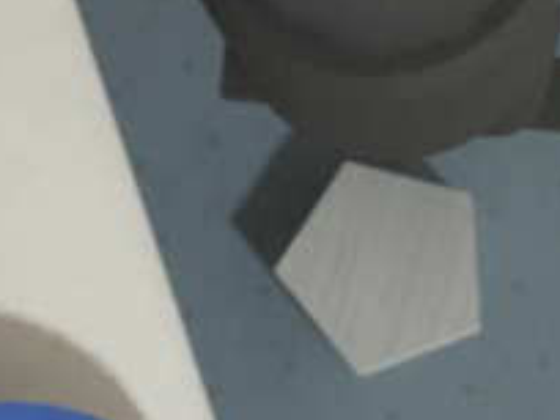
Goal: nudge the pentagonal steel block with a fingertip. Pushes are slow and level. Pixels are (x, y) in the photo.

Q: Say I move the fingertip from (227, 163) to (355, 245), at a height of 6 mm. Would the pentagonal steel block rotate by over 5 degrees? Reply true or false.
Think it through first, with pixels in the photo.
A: In the photo, it goes mostly right.
The center of mass is at (388, 270).
The push's line passes through the center of mass.
Pushing right, through the center of mass, slides it with almost no turn.
Answer: false
